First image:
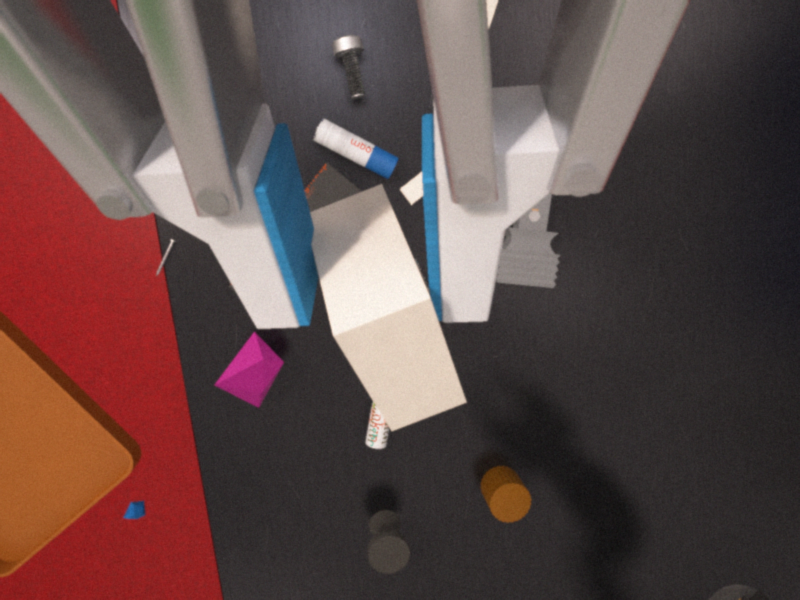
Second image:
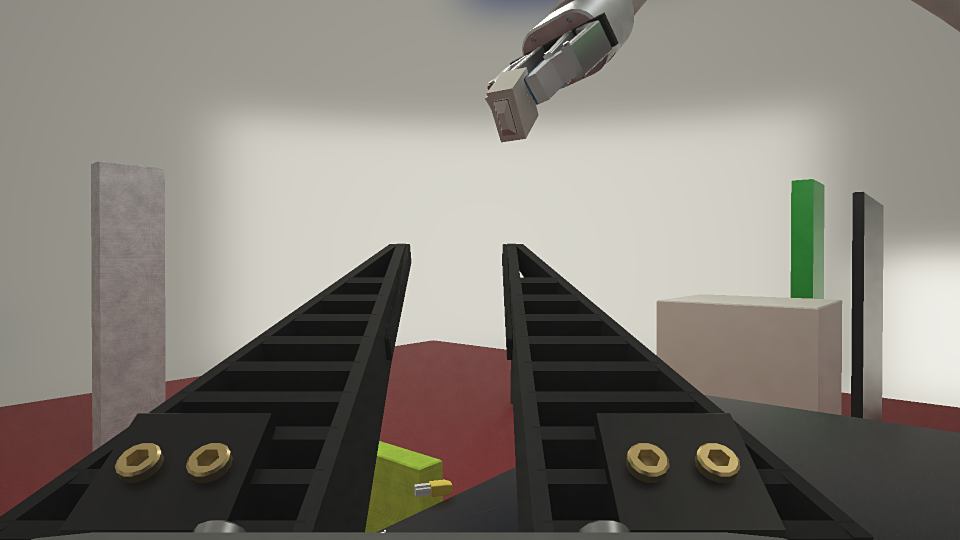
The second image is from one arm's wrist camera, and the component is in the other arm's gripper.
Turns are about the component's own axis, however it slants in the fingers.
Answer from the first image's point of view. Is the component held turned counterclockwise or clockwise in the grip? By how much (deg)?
17 degrees counterclockwise
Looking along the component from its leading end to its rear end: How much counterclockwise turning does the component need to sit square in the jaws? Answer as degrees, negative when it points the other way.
17
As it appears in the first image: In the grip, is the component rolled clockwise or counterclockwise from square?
Counterclockwise
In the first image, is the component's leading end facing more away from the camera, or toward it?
Away
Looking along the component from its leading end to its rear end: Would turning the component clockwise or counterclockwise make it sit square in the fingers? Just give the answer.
Counterclockwise
